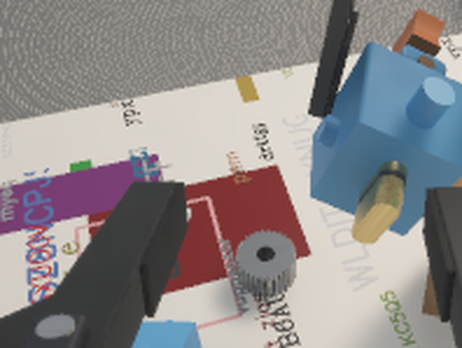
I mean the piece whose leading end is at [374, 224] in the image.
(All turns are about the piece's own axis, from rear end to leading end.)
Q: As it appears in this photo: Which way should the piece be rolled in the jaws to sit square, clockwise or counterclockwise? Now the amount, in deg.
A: Counterclockwise, 11 degrees
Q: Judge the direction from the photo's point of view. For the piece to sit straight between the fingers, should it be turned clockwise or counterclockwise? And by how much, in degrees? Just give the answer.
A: Counterclockwise, 11 degrees
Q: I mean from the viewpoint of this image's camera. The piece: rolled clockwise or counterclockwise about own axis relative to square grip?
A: Clockwise
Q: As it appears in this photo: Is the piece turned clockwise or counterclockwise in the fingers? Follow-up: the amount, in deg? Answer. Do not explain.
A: Clockwise, 11 degrees
